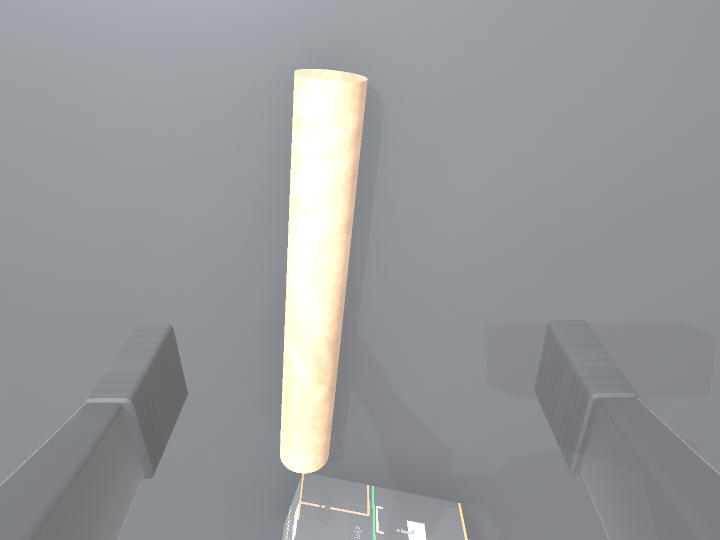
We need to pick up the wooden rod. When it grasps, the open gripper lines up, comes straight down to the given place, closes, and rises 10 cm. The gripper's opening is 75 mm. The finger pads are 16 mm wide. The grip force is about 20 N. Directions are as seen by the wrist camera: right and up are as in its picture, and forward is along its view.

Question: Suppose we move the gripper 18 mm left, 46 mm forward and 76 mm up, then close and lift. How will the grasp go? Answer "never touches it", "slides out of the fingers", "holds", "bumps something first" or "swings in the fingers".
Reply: holds
